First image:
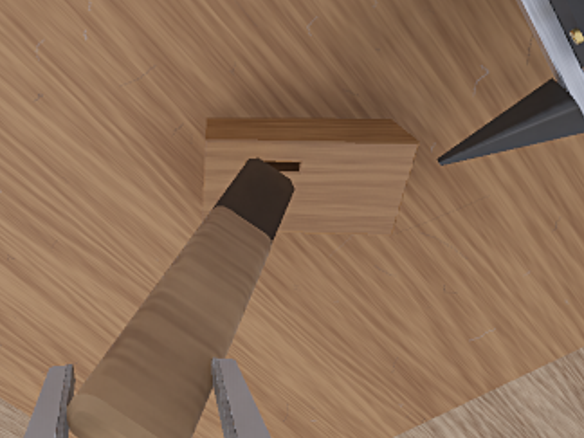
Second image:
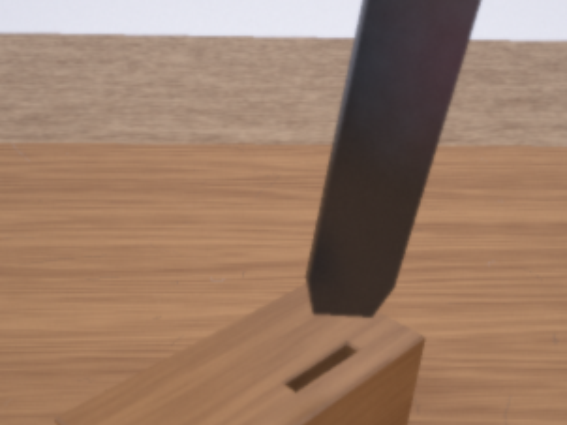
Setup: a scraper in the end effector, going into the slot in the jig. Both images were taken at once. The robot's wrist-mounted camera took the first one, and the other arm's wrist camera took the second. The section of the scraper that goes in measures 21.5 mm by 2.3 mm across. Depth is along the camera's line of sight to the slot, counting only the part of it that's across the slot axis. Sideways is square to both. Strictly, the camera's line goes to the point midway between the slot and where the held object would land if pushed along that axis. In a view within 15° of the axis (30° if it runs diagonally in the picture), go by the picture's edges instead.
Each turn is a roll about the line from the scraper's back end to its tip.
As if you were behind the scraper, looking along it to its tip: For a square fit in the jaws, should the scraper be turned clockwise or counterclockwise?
counterclockwise
